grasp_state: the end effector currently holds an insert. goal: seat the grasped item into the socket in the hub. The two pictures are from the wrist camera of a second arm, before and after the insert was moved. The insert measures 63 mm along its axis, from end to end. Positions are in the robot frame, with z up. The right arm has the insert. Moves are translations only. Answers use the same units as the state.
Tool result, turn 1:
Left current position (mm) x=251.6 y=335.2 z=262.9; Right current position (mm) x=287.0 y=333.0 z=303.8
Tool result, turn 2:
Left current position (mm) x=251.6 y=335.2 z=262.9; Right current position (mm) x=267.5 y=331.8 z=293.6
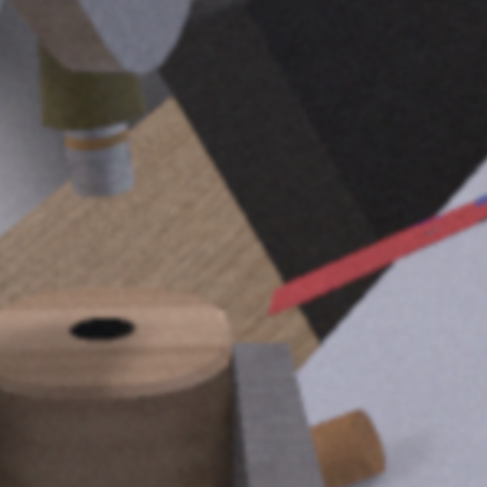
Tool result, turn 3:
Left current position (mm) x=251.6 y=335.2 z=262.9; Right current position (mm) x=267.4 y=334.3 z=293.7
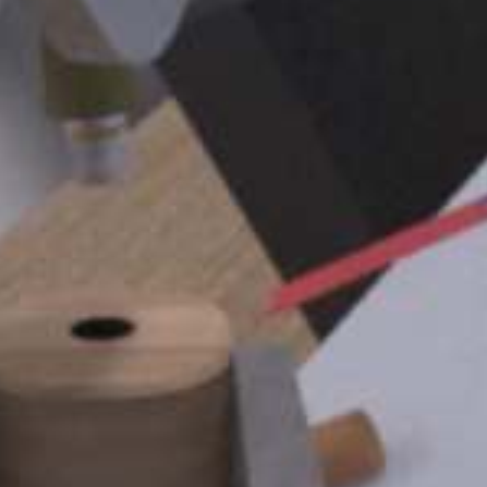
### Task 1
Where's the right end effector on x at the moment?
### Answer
267.4
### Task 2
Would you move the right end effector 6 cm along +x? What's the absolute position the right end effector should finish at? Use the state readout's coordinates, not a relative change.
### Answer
x=327.4 y=334.3 z=293.7
